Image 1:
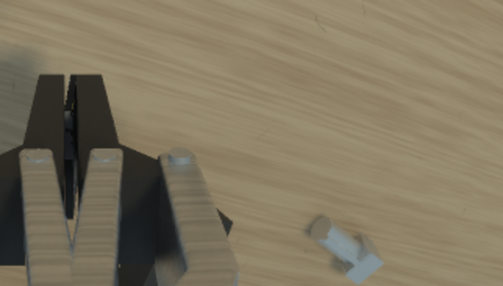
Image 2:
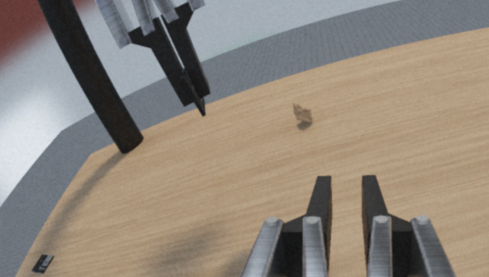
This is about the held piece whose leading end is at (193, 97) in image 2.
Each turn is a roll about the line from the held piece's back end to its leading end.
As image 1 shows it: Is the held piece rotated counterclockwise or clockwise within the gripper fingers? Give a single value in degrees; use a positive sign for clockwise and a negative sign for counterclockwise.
4
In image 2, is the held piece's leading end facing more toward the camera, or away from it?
toward
